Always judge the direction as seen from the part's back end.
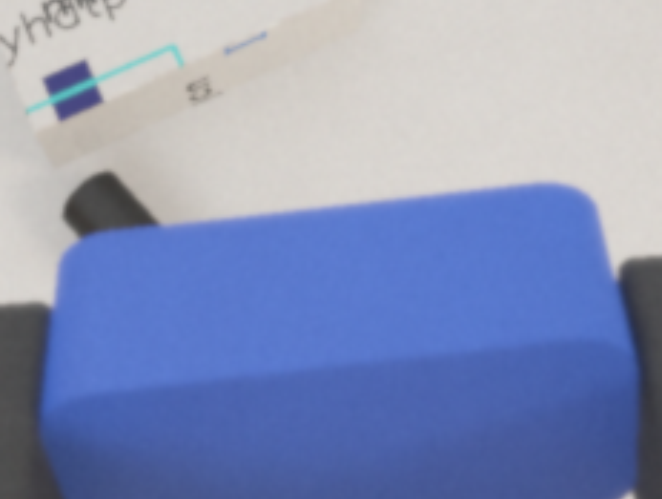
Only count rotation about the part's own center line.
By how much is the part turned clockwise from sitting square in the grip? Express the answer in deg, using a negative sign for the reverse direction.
-3.6
